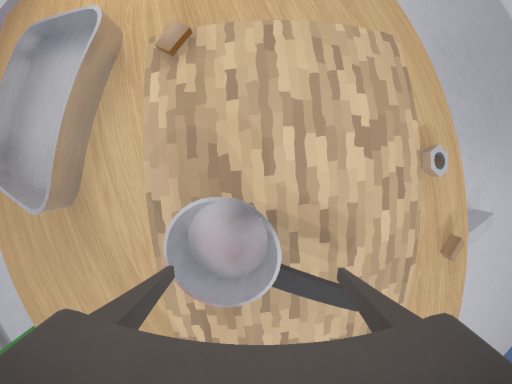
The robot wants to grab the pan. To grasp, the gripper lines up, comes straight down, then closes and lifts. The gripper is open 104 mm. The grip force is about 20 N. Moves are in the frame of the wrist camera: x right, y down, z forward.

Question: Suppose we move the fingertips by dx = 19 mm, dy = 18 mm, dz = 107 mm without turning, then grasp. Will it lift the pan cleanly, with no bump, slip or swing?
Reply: No

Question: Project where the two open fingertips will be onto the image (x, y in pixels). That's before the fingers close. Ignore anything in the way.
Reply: (226, 254) and (318, 254)

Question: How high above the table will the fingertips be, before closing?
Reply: 17 mm

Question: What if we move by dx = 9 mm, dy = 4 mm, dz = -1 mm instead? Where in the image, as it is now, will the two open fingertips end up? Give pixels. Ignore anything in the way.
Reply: (188, 278) and (350, 277)

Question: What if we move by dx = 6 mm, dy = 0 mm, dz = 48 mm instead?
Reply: (201, 252) and (324, 253)
